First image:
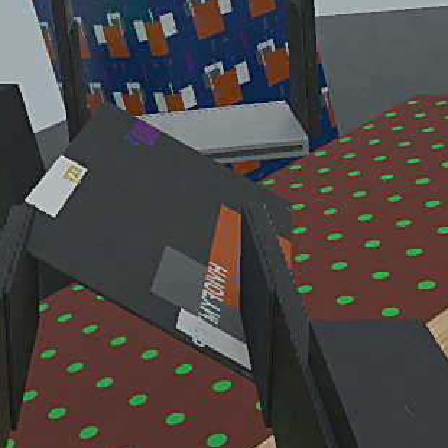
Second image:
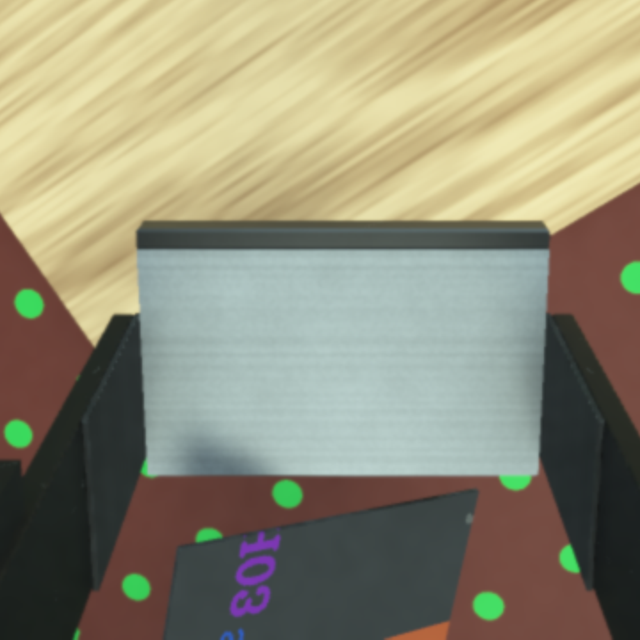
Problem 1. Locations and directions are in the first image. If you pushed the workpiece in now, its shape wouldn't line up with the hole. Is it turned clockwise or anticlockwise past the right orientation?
It's turned clockwise past it.
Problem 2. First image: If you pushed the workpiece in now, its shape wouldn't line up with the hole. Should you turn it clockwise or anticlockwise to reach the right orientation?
Turn it anticlockwise.
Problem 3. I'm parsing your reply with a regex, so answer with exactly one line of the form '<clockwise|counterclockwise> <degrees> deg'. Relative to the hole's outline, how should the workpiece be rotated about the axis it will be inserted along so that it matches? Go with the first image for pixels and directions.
counterclockwise 33 deg
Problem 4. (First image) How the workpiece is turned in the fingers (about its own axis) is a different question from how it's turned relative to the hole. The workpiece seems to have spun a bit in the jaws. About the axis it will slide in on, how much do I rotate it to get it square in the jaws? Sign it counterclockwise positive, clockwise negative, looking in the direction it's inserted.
28°
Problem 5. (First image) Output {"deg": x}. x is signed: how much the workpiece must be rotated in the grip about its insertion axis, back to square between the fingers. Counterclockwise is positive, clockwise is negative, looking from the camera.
{"deg": 28}
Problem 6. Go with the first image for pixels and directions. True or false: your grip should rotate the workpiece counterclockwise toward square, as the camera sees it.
True
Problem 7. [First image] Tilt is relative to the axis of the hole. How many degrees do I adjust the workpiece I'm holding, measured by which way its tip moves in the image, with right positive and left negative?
-10°
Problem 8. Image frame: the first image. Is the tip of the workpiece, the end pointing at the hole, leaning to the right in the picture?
Yes
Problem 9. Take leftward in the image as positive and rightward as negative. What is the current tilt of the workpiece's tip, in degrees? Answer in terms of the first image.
-10°
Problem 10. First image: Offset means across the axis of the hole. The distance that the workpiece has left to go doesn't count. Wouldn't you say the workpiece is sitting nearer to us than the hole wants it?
Yes
